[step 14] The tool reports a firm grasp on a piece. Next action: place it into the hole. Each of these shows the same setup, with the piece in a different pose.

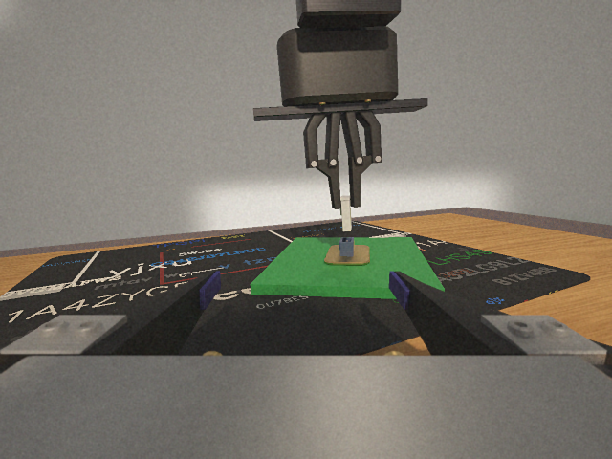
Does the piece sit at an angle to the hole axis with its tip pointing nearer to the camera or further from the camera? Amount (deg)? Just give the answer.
0.0 deg
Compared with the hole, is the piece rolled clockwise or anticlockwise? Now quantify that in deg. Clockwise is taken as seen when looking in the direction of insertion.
0.4 deg anticlockwise
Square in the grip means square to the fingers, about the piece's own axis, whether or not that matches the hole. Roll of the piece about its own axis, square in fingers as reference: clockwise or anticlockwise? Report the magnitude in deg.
18.4 deg clockwise
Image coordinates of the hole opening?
(346, 239)
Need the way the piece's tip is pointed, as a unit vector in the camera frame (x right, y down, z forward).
[0.08, 0.98, 0.18]

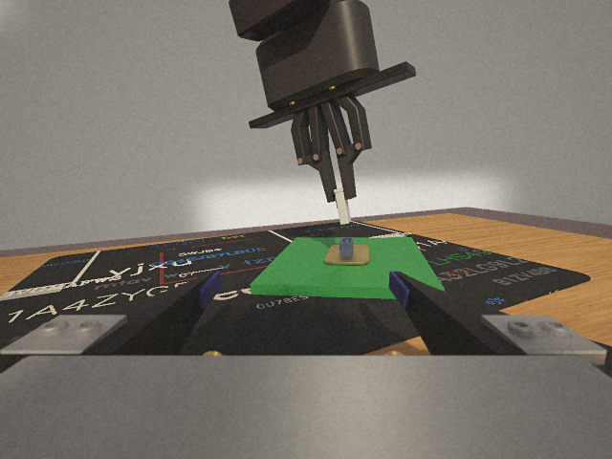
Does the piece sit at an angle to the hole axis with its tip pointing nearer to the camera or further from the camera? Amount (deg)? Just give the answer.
2.6 deg nearer
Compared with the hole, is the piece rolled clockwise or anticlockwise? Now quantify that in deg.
4.3 deg clockwise
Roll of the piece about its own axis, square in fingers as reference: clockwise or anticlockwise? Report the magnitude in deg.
17.6 deg anticlockwise
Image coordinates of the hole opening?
(346, 239)
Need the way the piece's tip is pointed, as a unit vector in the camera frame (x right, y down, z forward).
[0.19, 0.97, 0.12]

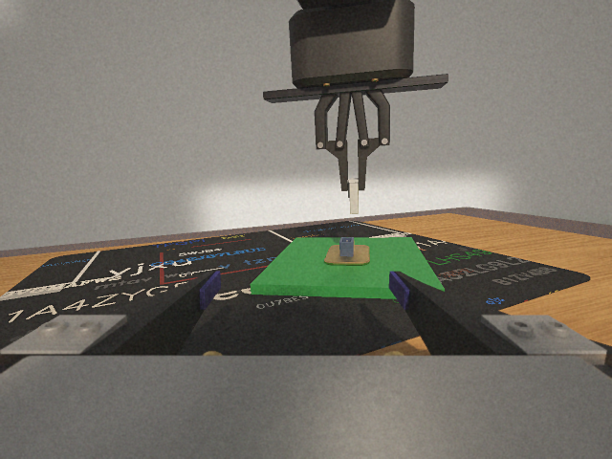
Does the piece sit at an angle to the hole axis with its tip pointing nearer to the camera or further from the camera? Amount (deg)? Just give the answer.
2.9 deg further
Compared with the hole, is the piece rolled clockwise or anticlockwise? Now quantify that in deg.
0.0 deg
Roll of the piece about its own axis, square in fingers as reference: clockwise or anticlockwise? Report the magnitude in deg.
0.0 deg
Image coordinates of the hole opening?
(346, 239)
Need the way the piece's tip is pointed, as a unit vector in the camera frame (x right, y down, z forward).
[0.06, 0.97, 0.23]

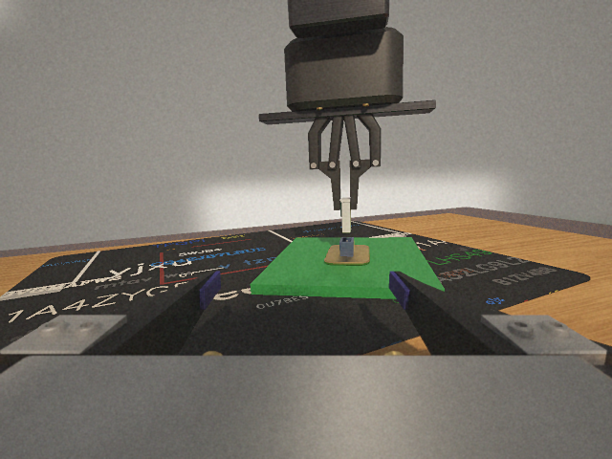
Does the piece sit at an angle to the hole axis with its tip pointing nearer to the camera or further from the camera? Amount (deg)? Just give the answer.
0.0 deg
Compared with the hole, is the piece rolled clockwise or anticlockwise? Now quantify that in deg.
0.0 deg
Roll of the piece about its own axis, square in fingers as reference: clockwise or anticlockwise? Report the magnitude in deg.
0.0 deg
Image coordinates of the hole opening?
(346, 239)
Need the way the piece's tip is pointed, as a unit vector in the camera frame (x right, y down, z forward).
[0.04, 0.98, 0.19]

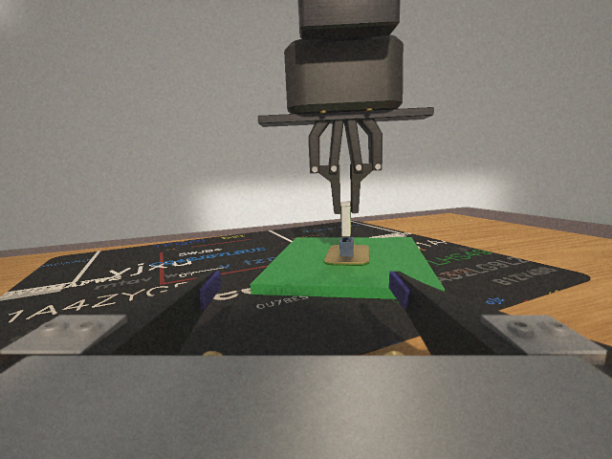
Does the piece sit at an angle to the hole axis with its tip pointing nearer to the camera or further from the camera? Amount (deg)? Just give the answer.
0.2 deg further
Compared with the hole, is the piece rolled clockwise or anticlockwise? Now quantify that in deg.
0.0 deg
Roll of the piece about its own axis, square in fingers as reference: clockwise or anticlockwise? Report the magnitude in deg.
10.0 deg clockwise
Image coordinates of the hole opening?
(346, 239)
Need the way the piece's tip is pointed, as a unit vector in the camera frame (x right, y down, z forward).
[0.04, 0.98, 0.19]

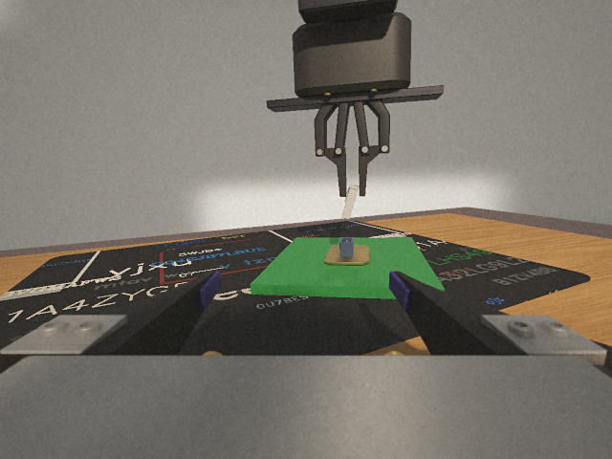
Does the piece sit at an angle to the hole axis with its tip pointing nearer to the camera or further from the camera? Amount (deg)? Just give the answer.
0.7 deg further
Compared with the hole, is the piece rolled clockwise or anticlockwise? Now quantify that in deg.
0.0 deg
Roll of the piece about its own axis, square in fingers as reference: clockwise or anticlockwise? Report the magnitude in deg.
0.1 deg anticlockwise
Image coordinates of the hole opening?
(346, 239)
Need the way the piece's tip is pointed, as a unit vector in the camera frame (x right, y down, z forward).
[-0.24, 0.94, 0.23]

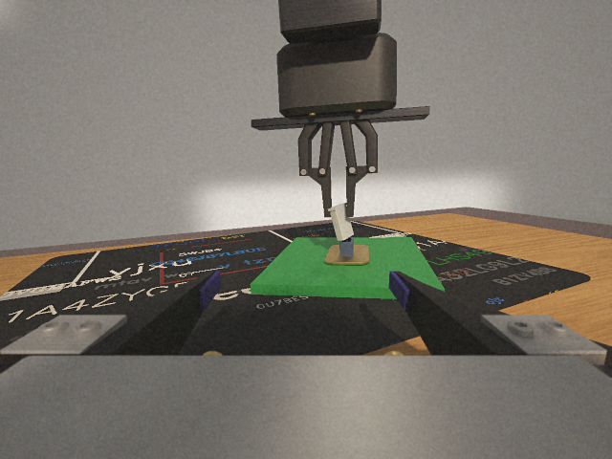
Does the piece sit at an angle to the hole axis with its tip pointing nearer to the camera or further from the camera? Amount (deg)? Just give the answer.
0.2 deg nearer
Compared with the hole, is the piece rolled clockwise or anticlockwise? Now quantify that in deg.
31.4 deg clockwise
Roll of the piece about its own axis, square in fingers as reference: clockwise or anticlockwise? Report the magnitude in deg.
31.3 deg clockwise
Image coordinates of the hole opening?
(346, 239)
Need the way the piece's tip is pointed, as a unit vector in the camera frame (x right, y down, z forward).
[0.27, 0.95, 0.15]

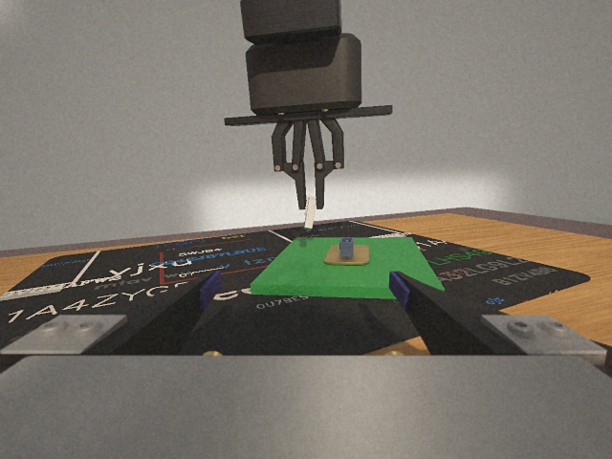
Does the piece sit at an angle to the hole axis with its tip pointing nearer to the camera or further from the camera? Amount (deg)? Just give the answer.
17.8 deg nearer
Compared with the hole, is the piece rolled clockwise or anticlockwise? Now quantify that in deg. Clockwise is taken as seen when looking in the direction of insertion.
12.9 deg anticlockwise
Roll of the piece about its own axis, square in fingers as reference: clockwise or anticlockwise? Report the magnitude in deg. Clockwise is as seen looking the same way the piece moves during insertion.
14.2 deg anticlockwise
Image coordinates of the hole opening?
(346, 239)
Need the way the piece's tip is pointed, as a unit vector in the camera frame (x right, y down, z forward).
[-0.16, 0.98, -0.11]
